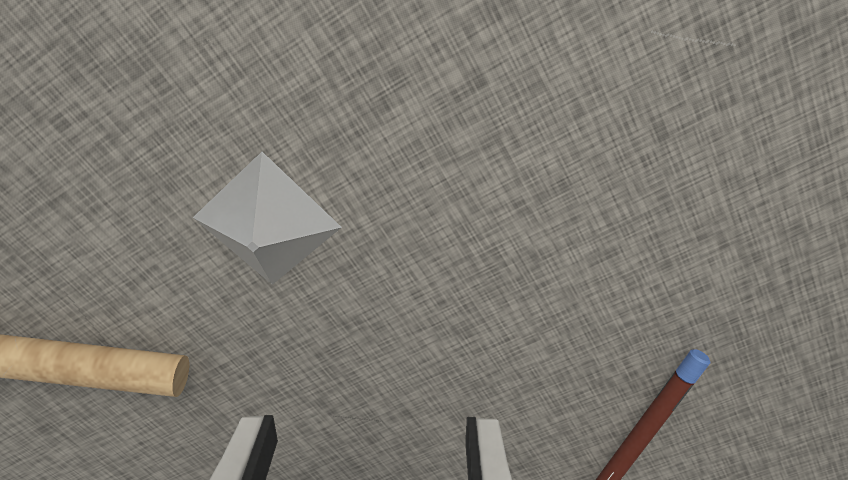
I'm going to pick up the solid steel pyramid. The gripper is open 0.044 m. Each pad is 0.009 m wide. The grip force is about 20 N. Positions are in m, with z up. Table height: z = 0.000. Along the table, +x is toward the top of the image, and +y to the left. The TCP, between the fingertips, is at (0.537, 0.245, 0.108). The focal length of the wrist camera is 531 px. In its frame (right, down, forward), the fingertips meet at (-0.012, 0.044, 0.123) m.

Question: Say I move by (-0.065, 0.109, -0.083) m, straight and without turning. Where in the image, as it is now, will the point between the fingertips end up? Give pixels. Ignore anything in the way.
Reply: (143, 382)

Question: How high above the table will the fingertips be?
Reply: 0.026 m

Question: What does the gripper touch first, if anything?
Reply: Nothing

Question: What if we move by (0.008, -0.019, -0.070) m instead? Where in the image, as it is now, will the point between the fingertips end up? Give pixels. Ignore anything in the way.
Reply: (446, 249)

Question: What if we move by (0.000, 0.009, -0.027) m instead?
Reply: (348, 351)

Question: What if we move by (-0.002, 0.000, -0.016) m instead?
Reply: (377, 386)

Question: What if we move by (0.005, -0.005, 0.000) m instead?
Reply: (392, 409)

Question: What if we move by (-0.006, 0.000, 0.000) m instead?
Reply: (372, 446)
